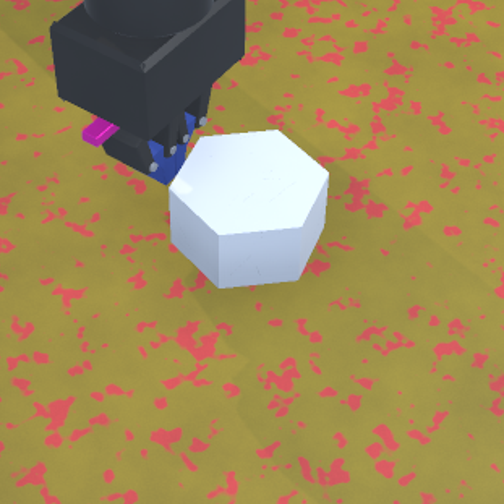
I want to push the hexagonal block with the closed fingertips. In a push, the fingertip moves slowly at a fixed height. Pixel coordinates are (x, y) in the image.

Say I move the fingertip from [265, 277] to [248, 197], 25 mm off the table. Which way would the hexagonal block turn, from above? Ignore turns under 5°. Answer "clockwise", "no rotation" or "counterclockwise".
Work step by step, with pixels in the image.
In the image, it goes mostly up.
The center of mass is at [248, 207]. Projected to the push's height, it's at [249, 199].
The push's line passes through the center of mass.
Pushing up, through the center of mass, slides it with almost no turn.
Answer: no rotation
